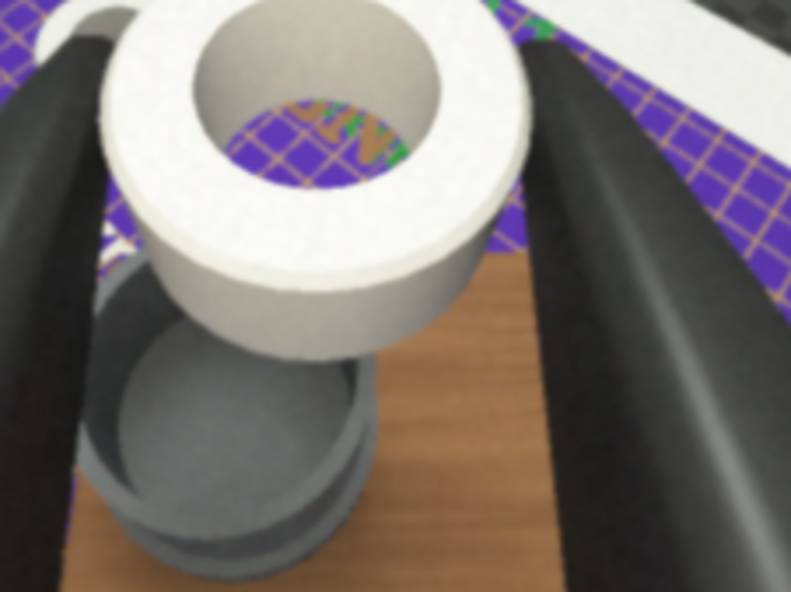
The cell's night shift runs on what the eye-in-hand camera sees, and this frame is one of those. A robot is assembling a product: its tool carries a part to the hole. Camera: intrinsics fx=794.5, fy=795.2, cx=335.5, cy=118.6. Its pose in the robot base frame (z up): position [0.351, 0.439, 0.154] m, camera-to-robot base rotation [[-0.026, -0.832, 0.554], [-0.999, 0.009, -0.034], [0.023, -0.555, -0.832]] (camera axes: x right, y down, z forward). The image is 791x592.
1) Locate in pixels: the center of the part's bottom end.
[316, 183]
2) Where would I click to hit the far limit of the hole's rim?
[206, 237]
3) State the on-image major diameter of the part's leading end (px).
356
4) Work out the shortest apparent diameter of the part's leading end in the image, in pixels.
312
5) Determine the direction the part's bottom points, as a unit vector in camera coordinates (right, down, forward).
[-0.02, 0.56, 0.83]
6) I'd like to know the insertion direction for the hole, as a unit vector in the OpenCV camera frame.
[-0.02, 0.55, 0.83]
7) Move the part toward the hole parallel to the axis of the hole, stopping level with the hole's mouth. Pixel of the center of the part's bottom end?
[316, 302]
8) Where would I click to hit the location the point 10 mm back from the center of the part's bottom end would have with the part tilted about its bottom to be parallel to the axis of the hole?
[317, 127]
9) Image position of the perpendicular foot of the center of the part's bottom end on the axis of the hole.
[185, 258]
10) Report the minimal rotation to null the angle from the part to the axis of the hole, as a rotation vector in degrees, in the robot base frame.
[0, 0, 0]
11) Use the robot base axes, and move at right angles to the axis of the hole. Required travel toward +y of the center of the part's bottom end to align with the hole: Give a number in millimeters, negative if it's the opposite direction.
12.0
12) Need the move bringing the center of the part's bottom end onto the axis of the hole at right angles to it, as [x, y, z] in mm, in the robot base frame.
[-7.6, 12.0, 0.0]
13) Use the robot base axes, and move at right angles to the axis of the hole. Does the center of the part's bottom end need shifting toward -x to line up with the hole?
yes
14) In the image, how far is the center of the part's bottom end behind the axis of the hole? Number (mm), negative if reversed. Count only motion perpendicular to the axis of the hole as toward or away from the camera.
5.6
